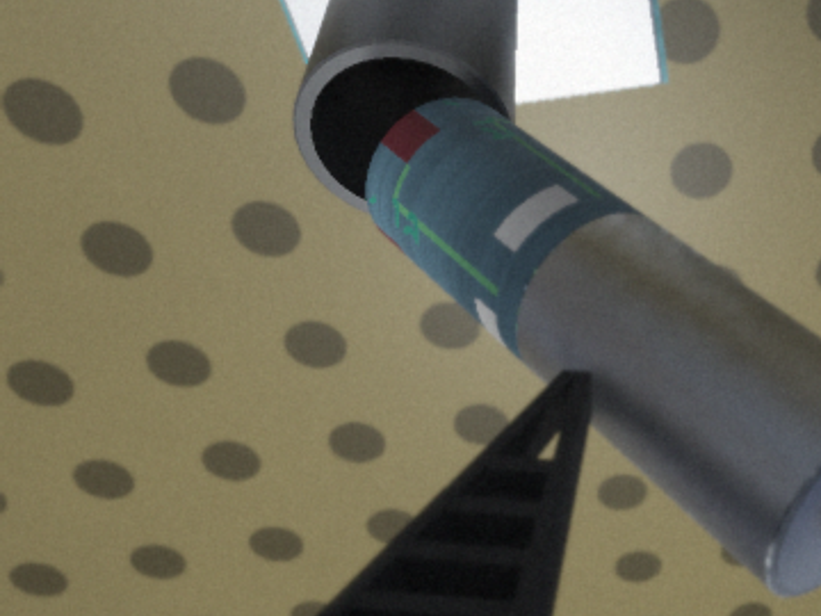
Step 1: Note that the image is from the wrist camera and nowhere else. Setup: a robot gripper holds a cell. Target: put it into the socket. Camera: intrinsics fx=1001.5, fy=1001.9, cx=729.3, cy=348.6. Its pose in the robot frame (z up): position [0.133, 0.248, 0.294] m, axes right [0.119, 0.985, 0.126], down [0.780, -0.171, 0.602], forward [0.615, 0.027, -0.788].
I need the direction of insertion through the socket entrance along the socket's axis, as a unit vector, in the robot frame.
[-0.12, 0.00, -0.99]

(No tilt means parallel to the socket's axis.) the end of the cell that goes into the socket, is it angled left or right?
left

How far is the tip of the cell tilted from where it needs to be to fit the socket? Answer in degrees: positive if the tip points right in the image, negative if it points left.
-32.3°

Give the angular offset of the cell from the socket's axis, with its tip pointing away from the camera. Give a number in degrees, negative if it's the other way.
12.9

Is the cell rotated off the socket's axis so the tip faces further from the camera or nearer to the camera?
Further

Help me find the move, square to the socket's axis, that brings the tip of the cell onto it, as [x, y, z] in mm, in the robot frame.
[-1.9, -4.8, 0.2]

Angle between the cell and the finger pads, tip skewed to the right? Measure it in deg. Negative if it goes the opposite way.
-45.6

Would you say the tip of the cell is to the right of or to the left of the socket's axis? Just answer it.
Right

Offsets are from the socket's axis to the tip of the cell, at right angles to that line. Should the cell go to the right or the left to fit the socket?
It should go to the left.

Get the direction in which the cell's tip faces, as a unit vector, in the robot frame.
[-0.15, -0.56, -0.81]

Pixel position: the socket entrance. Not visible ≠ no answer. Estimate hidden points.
(406, 139)

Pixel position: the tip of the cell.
(443, 176)

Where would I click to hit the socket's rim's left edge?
(310, 121)

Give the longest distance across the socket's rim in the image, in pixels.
190 px

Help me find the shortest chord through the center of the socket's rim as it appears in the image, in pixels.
151 px

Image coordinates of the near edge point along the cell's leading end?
(446, 96)

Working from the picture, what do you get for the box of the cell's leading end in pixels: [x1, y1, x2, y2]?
[365, 96, 514, 250]

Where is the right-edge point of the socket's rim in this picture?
(496, 157)

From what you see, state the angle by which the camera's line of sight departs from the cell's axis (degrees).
39.2°

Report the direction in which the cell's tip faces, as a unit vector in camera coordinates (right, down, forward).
[-0.67, -0.51, 0.54]

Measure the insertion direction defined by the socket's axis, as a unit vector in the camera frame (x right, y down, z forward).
[-0.14, -0.69, 0.71]

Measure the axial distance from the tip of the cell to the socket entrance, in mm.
7.0 mm

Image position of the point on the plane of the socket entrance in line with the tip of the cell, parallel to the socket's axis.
(447, 145)
